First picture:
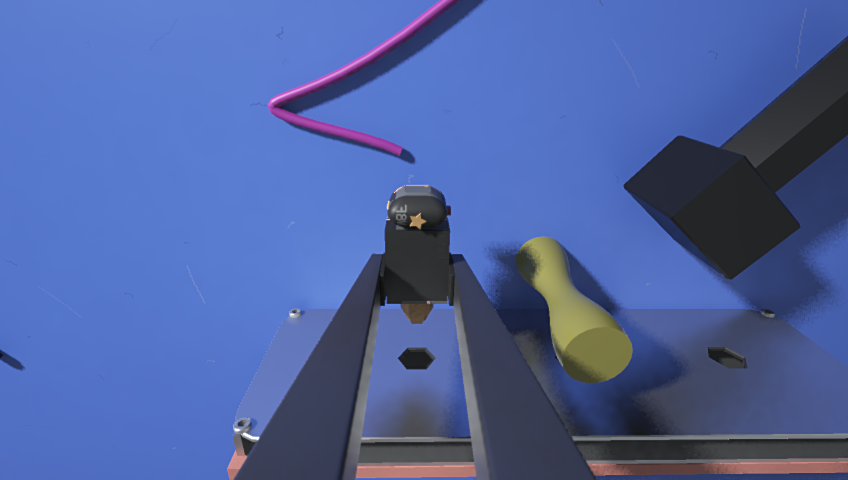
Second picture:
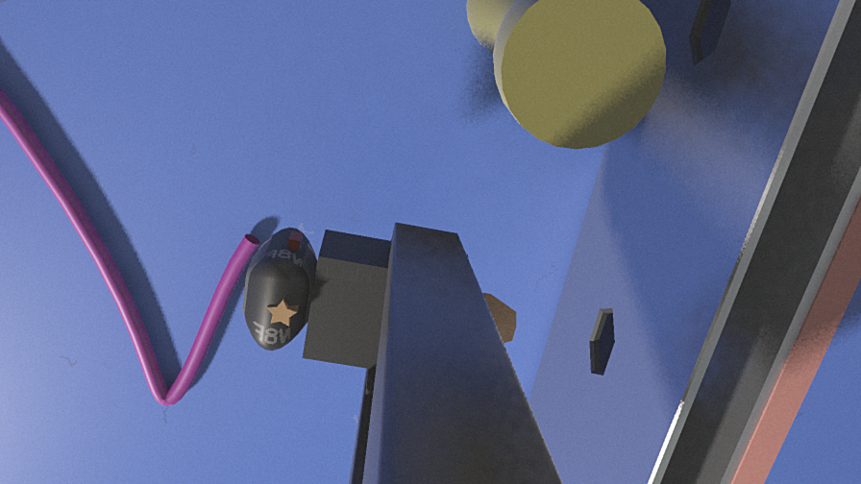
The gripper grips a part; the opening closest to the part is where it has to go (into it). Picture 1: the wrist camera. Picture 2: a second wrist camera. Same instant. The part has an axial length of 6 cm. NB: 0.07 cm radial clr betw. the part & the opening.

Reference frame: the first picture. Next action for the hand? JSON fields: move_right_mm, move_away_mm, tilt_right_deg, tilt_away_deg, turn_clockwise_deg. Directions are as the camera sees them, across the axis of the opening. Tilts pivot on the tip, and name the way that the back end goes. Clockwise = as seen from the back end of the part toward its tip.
{"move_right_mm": 0.0, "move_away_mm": 0.0, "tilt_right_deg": 0, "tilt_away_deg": 0, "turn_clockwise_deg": 0}

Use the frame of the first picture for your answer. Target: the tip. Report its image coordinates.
(417, 319)

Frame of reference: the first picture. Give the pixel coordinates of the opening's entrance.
(416, 358)

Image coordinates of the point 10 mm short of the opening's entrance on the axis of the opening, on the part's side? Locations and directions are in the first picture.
(416, 340)

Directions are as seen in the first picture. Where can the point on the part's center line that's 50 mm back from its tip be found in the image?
(417, 212)

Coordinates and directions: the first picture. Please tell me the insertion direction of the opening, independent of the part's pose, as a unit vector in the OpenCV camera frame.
[-0.02, 0.91, 0.41]

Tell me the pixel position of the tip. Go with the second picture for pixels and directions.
(512, 326)

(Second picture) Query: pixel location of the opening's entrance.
(601, 341)

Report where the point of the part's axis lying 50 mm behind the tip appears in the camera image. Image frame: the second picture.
(292, 289)

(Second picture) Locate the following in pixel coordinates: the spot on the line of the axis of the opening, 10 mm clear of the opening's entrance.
(559, 334)

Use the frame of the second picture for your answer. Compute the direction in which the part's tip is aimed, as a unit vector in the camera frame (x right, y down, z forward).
[0.98, 0.17, 0.10]

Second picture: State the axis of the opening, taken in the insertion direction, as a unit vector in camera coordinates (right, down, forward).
[0.98, 0.17, 0.10]

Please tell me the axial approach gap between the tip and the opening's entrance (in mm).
21.1 mm

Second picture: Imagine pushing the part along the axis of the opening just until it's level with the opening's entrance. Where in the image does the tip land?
(601, 341)

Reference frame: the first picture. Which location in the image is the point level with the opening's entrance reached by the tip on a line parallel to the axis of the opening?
(416, 358)
